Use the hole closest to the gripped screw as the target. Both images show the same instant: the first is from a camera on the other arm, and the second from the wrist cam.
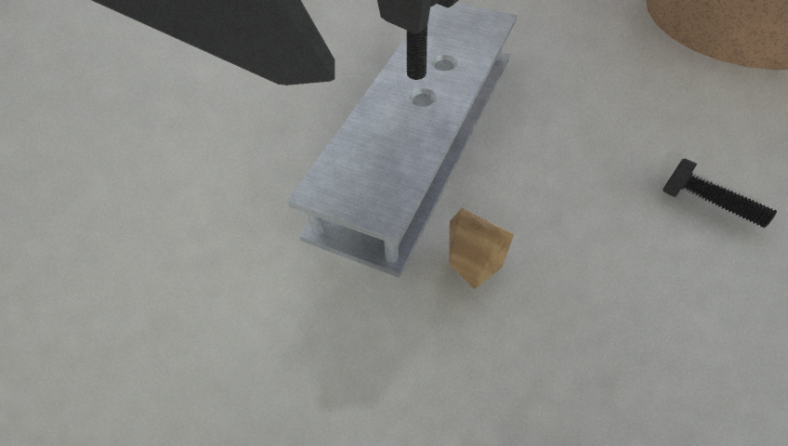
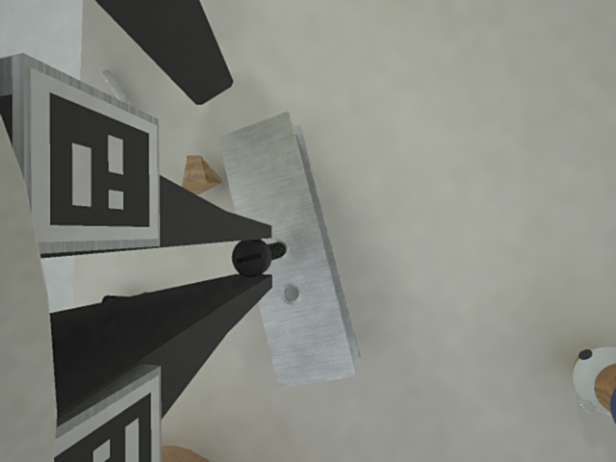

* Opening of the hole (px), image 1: (423, 97)
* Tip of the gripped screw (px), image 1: (416, 74)
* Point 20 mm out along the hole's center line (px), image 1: (424, 55)
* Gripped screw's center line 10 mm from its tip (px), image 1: (416, 52)
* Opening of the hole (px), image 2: (279, 248)
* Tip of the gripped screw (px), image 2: (278, 249)
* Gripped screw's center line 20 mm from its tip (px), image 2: (264, 253)
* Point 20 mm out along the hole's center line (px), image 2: (265, 251)
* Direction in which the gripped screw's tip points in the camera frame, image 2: [0.23, -0.03, 0.97]
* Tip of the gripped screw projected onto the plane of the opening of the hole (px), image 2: (285, 248)
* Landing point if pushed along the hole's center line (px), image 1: (416, 94)
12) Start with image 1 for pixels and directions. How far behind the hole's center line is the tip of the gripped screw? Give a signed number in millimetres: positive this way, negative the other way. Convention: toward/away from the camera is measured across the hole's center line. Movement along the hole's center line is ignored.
+2
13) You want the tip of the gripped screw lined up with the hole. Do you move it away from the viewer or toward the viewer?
Toward
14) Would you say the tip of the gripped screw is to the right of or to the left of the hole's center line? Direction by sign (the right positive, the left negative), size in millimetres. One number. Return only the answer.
-3
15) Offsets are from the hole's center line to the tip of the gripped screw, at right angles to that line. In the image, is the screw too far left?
Yes
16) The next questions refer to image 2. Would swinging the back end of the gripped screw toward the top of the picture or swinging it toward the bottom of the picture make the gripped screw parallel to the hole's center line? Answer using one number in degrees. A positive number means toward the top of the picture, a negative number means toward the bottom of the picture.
+1
